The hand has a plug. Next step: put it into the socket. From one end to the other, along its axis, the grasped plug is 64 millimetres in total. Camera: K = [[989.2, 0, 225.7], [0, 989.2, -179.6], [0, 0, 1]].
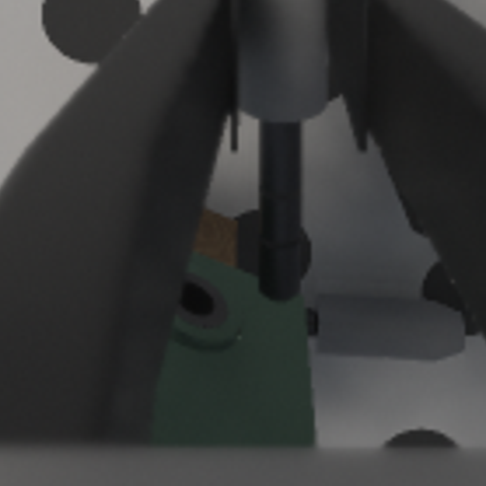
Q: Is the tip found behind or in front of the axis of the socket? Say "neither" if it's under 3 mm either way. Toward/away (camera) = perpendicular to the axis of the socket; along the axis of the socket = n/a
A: neither

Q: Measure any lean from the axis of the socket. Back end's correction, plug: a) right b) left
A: a

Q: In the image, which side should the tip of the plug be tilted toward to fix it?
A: Left
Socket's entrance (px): x=193, y=298
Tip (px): x=279, y=293
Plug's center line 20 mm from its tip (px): x=280, y=167
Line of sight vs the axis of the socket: 56 deg
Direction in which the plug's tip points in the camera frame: [0.00, 0.99, 0.14]
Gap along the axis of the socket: 9.4 mm
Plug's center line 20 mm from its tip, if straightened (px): x=336, y=181
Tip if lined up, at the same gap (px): x=218, y=249
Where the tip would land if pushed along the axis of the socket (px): x=254, y=343
